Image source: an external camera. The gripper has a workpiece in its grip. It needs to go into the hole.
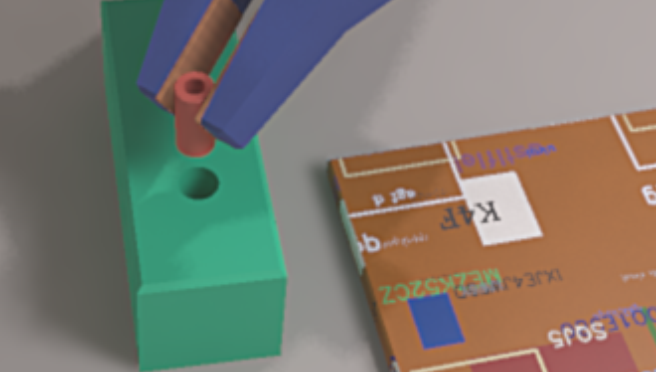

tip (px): (195, 141)
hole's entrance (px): (198, 183)
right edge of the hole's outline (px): (219, 183)
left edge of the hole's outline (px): (177, 183)
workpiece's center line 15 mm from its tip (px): (194, 91)
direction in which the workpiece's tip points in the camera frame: [-0.01, 0.71, 0.70]
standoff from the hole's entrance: 14 mm
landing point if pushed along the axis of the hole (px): (195, 187)
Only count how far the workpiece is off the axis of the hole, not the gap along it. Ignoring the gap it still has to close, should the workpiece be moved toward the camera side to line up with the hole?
No
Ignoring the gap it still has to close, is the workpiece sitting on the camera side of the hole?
Yes
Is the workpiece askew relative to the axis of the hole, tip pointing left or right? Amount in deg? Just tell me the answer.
right, 1°
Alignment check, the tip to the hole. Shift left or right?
right
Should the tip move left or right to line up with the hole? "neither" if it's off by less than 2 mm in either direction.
neither
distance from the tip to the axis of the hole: 1 mm
